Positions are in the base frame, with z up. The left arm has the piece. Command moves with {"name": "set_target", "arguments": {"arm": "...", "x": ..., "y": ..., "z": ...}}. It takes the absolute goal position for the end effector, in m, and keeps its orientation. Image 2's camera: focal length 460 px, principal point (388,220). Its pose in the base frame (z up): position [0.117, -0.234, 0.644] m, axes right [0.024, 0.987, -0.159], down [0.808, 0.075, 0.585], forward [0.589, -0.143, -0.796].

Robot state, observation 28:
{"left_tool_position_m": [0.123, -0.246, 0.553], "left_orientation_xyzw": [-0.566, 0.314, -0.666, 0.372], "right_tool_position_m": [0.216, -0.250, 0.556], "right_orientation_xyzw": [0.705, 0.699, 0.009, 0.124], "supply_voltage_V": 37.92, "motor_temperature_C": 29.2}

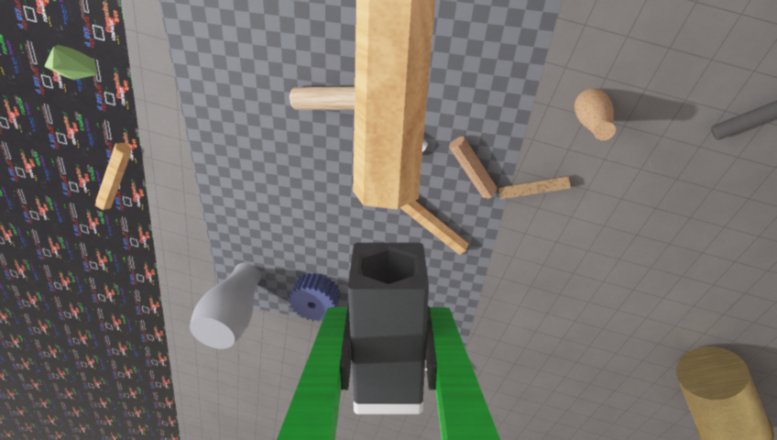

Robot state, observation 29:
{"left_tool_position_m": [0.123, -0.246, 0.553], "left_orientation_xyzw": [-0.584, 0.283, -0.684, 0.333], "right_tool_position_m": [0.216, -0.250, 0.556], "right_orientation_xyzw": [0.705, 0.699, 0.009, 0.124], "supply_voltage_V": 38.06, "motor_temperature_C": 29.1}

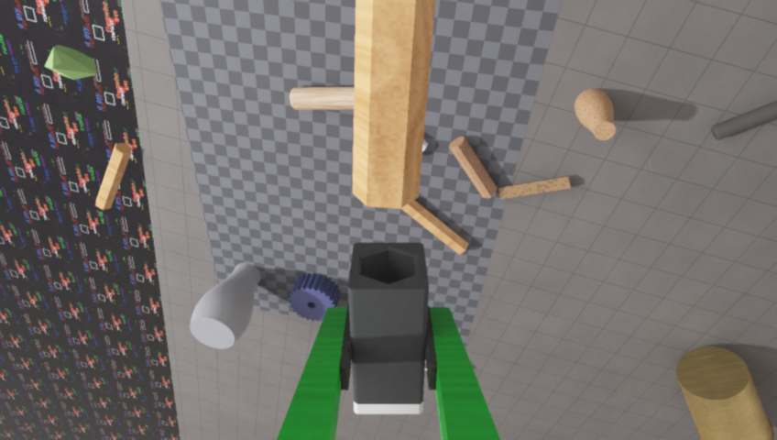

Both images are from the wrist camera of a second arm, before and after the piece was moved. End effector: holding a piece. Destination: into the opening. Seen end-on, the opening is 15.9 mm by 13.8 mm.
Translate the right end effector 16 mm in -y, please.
{"name": "set_target", "arguments": {"arm": "right", "x": 0.216, "y": -0.266, "z": 0.556}}

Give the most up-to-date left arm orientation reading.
[-0.584, 0.283, -0.684, 0.333]
